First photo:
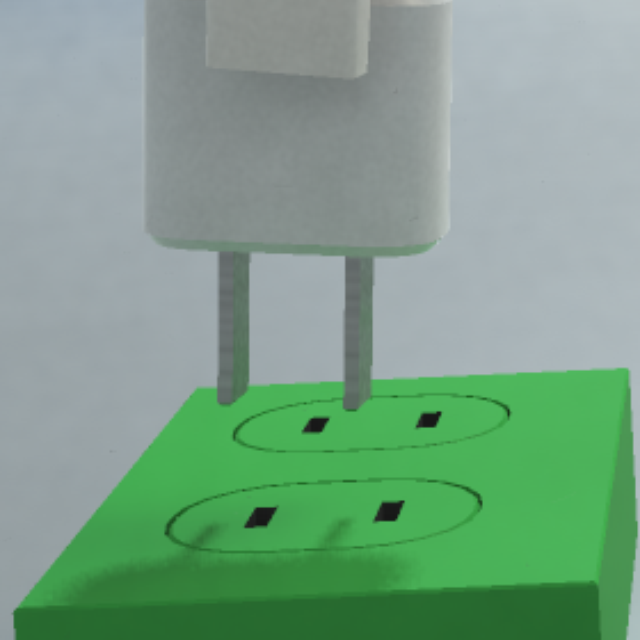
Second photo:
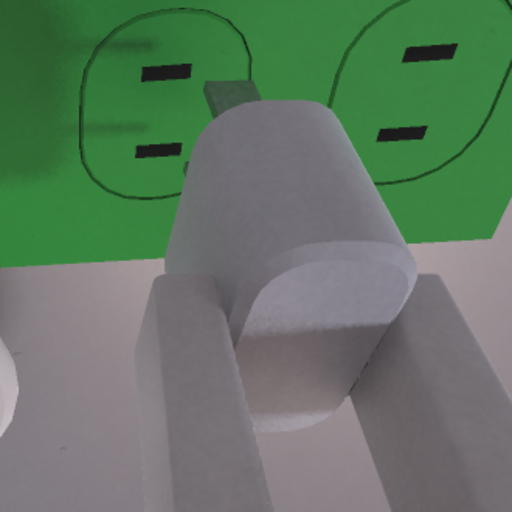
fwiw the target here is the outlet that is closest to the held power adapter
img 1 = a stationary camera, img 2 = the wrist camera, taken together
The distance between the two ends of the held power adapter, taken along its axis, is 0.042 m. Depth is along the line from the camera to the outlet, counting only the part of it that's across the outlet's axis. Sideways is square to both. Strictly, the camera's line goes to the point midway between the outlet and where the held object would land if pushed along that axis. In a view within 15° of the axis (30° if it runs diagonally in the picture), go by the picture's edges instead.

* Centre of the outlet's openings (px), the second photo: (162, 113)
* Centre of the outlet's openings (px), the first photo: (325, 514)
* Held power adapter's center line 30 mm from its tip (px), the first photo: (298, 106)
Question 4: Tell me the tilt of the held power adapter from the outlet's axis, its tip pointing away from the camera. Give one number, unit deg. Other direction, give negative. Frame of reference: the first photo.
-0.4
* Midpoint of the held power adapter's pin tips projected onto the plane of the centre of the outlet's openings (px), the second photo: (201, 90)
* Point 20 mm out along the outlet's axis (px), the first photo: (311, 315)
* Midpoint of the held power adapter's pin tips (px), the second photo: (215, 125)
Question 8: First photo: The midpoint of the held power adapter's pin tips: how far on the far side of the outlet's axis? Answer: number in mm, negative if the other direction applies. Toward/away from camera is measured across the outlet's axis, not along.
5.9
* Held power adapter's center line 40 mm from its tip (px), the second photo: (295, 341)
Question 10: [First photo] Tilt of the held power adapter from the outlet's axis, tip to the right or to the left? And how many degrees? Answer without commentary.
Left, 4.3°
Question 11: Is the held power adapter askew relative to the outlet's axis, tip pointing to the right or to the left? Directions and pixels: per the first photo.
Left
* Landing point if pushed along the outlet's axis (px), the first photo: (301, 500)
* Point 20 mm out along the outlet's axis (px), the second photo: (185, 188)
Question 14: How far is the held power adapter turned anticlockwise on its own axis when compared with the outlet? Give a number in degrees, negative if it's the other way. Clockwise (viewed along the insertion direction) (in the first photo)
-4.8
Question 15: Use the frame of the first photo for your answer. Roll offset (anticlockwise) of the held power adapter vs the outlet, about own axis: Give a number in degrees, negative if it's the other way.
-4.8
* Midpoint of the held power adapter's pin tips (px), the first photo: (295, 402)
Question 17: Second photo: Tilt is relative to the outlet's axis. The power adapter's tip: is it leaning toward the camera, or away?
toward
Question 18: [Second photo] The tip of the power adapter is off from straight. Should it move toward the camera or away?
away
